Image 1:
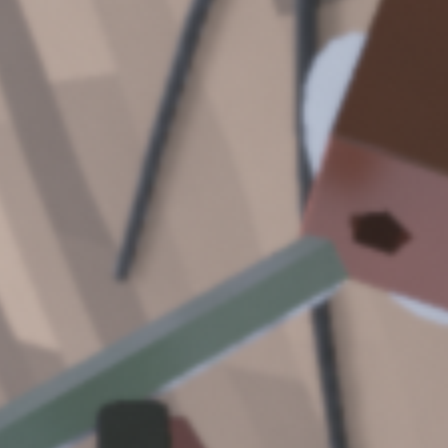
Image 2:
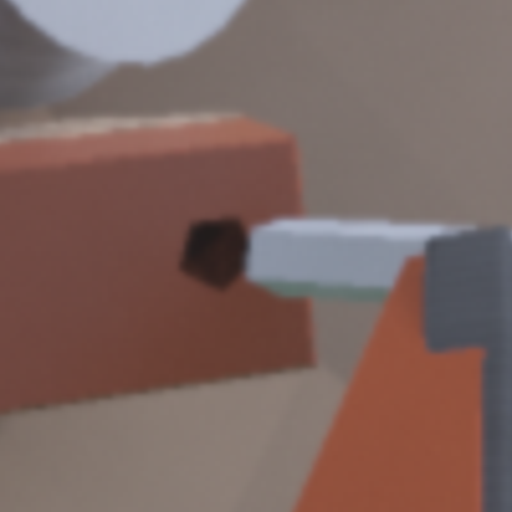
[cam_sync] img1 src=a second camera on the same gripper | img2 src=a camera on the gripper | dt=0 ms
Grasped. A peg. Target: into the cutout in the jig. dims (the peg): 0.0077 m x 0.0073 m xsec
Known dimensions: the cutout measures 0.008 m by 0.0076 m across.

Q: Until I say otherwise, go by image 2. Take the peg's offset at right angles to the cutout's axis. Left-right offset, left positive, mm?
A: -4.7 mm
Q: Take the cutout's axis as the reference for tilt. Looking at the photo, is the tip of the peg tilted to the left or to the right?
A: To the left.
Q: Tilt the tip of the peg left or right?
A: Right
